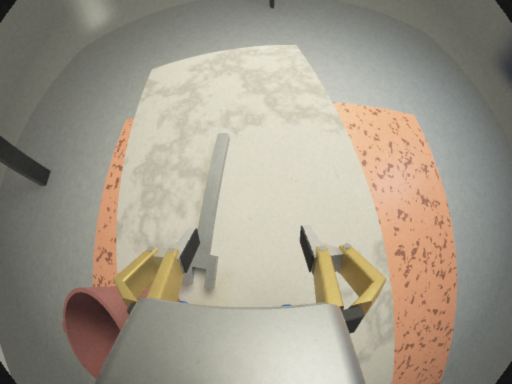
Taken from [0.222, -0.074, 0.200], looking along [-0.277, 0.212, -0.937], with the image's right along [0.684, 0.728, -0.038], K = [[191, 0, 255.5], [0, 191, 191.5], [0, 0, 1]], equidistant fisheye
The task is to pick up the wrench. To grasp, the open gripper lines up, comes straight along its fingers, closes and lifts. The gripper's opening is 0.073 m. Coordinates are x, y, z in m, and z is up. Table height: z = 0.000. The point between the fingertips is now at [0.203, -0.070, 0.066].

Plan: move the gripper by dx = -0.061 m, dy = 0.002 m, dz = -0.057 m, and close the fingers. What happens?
It's held firmly, and lifts cleanly.

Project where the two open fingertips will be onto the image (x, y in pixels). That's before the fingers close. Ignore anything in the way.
[184, 200] and [249, 198]

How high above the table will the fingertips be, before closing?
0.009 m
